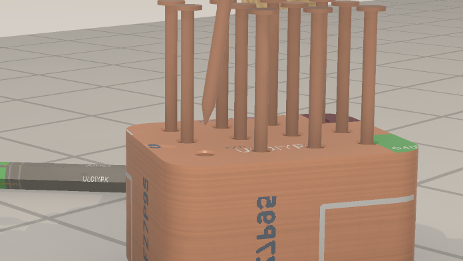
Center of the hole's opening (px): (205, 153)
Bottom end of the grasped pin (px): (205, 124)
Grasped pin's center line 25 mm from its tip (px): (222, 17)
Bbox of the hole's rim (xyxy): [194, 151, 215, 155]
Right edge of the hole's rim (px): (215, 153)
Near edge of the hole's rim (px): (204, 155)
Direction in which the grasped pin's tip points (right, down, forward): [-0.15, 0.97, 0.21]
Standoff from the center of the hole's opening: 6.9 mm
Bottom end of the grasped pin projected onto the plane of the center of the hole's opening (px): (204, 154)
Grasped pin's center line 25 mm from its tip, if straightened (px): (205, 15)
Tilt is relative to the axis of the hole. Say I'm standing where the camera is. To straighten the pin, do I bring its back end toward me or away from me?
Away
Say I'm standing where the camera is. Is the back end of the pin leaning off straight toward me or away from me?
Toward
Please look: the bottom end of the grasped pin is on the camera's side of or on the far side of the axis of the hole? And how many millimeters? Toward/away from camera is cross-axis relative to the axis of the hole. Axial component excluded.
Camera's side, 1.2 mm
